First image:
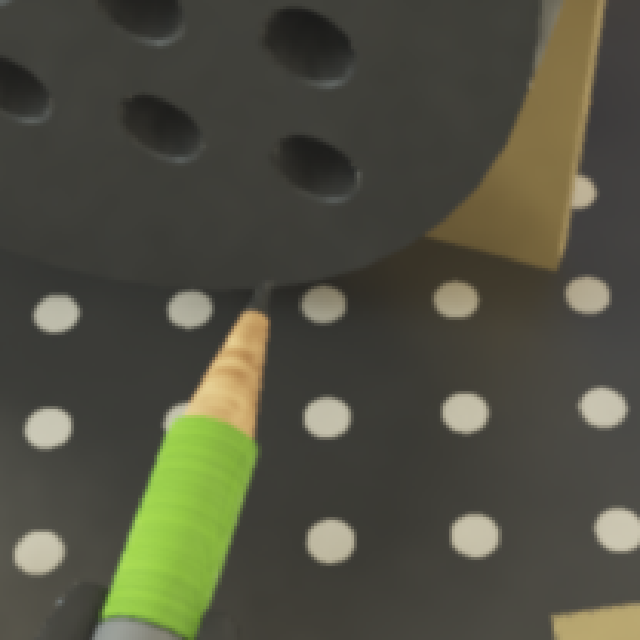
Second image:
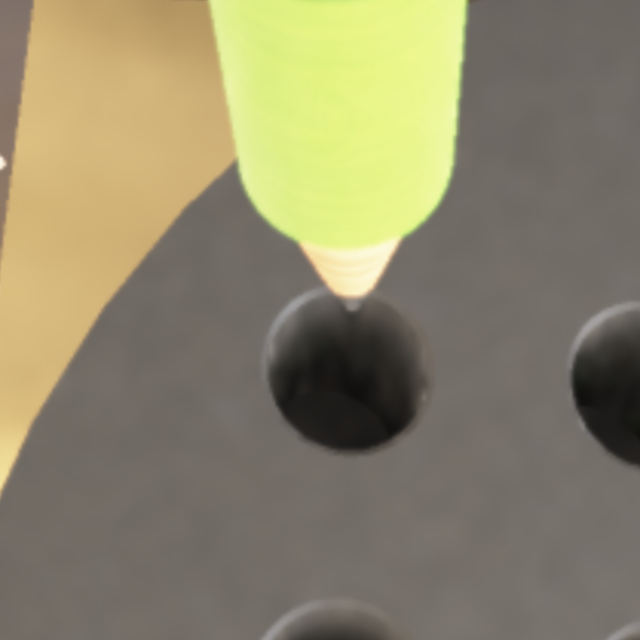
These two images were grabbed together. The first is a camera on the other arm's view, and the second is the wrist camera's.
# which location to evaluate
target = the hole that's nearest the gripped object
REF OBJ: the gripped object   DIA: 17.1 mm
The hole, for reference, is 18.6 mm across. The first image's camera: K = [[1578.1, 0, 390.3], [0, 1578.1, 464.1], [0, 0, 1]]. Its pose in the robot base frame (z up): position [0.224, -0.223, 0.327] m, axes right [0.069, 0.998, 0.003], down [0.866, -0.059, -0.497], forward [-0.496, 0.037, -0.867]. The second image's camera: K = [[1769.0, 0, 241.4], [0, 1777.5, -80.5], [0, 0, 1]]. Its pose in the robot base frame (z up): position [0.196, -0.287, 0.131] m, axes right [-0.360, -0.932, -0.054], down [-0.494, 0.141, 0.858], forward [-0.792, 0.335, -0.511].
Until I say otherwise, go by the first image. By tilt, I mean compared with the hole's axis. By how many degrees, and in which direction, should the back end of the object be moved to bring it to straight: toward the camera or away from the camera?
2°, away from the camera

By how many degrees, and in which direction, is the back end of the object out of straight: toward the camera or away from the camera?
2°, toward the camera

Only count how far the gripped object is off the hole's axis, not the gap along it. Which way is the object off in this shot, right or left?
It's off to the right.

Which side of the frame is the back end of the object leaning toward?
Right

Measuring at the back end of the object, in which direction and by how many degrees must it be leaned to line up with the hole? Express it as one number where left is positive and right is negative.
+5°

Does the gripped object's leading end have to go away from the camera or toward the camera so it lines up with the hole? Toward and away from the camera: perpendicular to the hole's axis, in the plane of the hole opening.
away

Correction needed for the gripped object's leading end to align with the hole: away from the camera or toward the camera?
away
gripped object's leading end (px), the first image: (267,281)
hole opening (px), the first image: (314,169)
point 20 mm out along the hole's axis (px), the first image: (281,241)
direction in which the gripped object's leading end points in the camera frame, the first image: [0.23, -0.84, 0.49]
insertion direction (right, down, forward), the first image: [0.32, -0.82, 0.47]
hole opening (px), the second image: (348,367)
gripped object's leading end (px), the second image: (352,302)
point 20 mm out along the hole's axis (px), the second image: (362,311)
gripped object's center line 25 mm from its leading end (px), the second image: (347,208)
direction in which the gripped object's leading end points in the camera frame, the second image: [0.07, 0.51, 0.86]
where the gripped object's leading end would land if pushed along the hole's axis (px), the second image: (330,394)
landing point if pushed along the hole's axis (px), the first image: (322,161)

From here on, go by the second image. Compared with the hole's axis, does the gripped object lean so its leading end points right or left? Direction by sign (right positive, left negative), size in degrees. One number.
5

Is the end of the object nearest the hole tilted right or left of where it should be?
right
